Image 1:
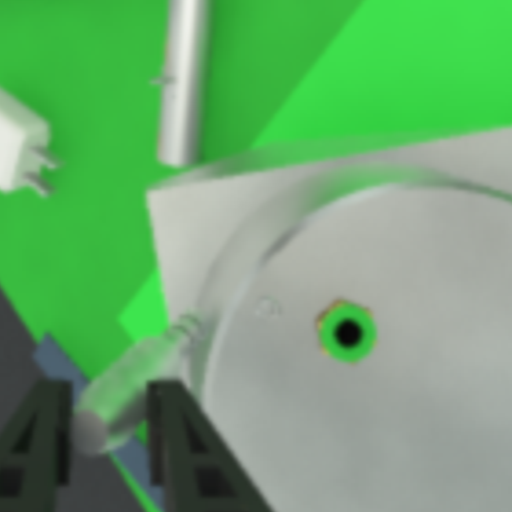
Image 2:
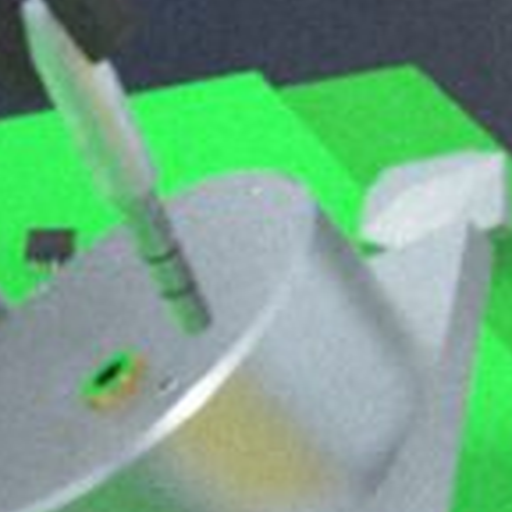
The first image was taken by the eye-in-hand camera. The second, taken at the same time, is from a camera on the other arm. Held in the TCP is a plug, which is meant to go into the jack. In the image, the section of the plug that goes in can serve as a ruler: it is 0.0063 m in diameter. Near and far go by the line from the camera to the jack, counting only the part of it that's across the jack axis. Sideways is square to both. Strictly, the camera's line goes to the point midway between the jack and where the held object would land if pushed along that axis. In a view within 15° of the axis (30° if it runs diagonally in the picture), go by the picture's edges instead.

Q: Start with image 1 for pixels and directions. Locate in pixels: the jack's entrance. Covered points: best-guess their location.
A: (348, 333)
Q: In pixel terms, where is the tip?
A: (198, 320)
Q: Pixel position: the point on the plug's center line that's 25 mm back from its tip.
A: (164, 355)
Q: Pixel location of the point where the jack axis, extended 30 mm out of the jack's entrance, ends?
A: (391, 383)
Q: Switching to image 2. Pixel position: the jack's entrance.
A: (108, 374)
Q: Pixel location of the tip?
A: (196, 325)
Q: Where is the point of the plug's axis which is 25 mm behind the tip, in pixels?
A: (140, 208)
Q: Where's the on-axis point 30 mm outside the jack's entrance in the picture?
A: (5, 258)
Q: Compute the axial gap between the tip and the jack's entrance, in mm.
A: 9
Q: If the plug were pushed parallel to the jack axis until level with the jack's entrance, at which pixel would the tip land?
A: (229, 364)
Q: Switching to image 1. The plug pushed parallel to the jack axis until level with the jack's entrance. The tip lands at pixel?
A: (194, 308)
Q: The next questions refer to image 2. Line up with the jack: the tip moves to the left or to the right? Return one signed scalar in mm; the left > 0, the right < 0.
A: 17
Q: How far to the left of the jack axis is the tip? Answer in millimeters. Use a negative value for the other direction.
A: -17
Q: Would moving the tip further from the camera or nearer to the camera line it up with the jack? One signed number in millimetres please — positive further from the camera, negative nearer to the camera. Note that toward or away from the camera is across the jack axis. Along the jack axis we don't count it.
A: 30
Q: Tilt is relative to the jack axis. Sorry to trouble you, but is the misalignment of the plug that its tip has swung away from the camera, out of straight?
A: Yes
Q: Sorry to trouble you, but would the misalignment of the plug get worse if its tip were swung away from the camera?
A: Yes
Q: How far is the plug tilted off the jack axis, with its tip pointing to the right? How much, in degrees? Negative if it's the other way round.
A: -12
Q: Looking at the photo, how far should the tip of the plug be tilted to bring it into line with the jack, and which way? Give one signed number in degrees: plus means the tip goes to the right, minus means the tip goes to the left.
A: 12°
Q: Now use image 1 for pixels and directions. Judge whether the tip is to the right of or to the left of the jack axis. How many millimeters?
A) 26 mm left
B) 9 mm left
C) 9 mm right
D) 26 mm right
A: A
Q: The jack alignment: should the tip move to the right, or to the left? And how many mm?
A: 26 mm right
